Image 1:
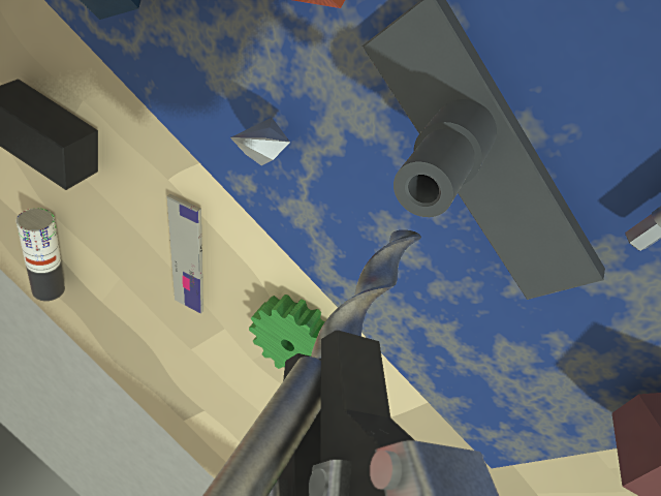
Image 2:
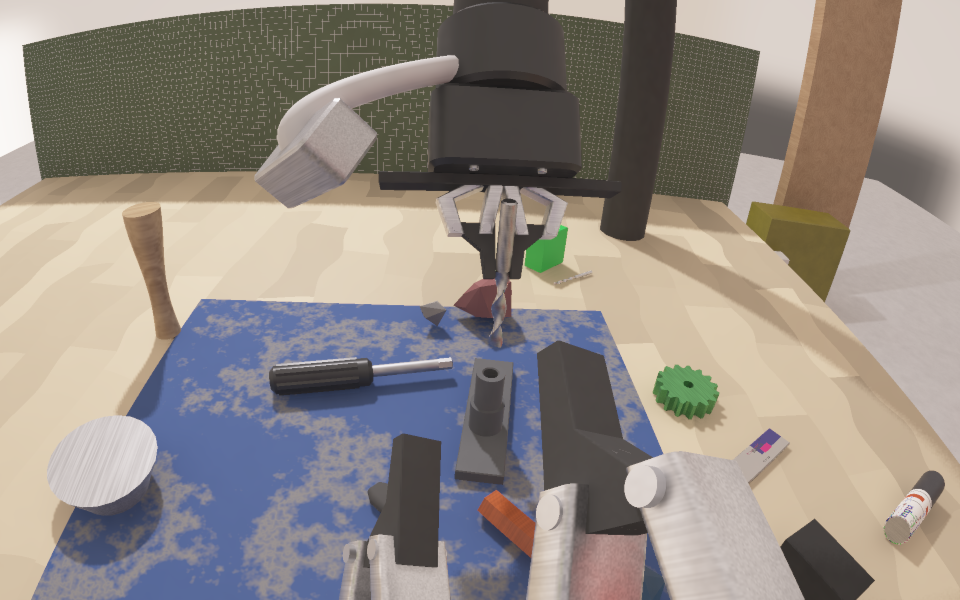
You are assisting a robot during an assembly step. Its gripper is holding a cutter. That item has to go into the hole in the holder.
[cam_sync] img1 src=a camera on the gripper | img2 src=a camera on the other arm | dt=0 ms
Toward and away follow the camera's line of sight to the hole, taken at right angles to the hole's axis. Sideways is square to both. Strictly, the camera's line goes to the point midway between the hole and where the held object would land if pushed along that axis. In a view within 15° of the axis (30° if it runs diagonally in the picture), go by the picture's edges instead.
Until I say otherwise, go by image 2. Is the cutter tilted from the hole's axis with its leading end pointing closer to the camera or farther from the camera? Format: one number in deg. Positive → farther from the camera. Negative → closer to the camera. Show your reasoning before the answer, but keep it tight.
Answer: If it were straight, the cutter would be seen about 55° from end-on
It's seen about 55° from end-on
Its tail end leans 55 - 55 = 0°
=> 0
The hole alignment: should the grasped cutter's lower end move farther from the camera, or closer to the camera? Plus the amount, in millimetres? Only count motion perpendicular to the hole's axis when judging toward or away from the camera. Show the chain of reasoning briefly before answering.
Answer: Image 2: leading end at (495, 344), hole at (490, 372)
Image 1: leading end at (405, 236), hole at (422, 190)
Let g be the gap along the axis, d the offset away from image 2's camera, and s the offset to the right in image 2
s ≈ 0.7 mm
In image 2 it looks 15.8 mm out along the axis: 0.79 g + 0.61 d = 15.8
In image 1 it looks 3.0 mm across the axis (right is positive): 0.91 d - 0.42 s = 3.0
Solving: g = 17.2 mm, d = 3.6 mm
=> closer, 3.6 mm
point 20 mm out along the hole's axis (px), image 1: (395, 229)
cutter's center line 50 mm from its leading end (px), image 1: (308, 385)
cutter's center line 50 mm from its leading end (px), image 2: (503, 263)
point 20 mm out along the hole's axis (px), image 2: (493, 343)
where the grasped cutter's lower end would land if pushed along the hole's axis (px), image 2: (492, 368)
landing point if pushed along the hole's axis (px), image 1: (428, 202)
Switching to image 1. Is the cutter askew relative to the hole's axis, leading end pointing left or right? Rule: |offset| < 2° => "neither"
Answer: neither
